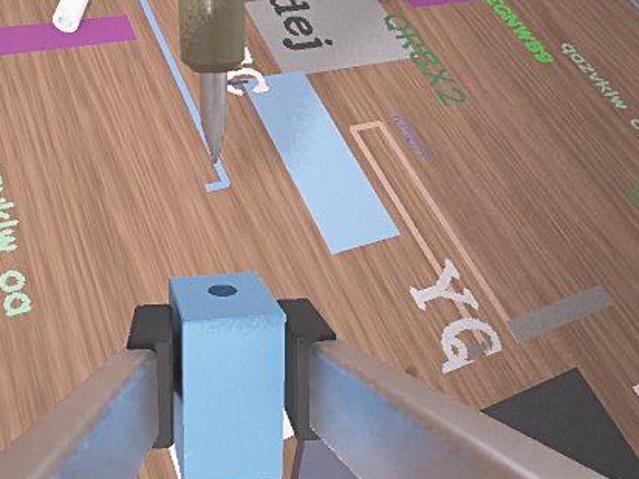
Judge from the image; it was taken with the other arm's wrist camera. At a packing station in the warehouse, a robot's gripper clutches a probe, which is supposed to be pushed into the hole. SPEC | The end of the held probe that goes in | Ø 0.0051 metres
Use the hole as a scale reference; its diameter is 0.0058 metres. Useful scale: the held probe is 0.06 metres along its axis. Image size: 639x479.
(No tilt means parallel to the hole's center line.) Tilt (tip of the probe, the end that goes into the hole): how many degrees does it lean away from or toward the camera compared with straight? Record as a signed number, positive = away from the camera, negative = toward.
7°

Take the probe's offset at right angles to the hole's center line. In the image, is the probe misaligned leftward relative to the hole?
Yes

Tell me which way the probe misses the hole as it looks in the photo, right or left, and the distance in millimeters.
Left, 1.6 millimeters
